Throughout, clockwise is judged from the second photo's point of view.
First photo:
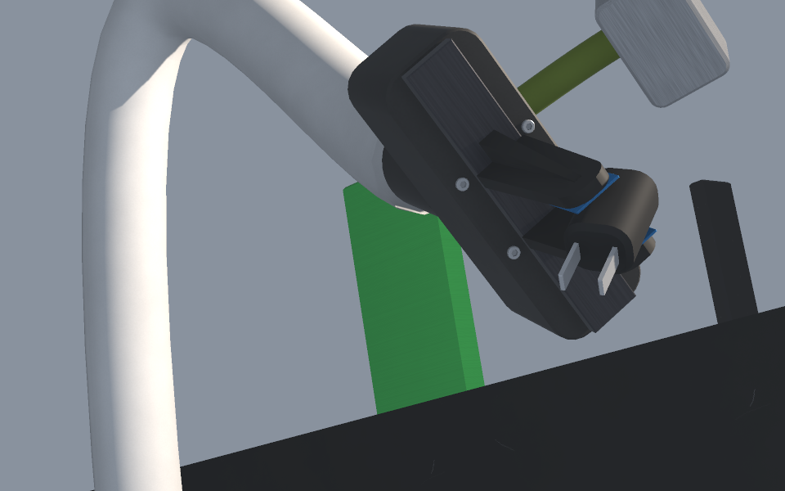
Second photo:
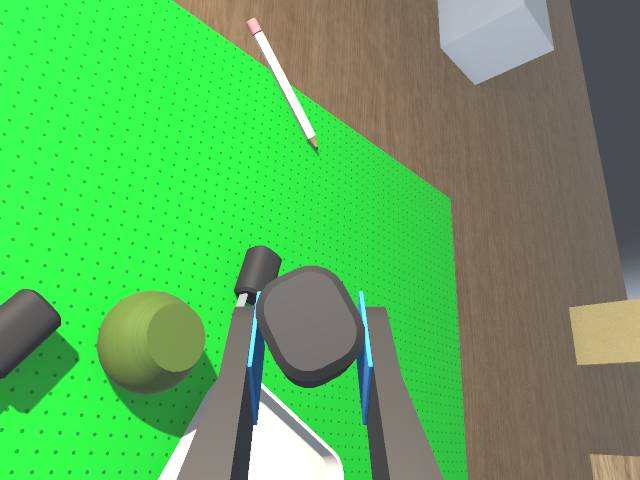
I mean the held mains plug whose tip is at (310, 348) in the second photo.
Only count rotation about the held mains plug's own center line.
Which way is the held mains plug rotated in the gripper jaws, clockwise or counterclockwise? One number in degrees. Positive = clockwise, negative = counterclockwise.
-27
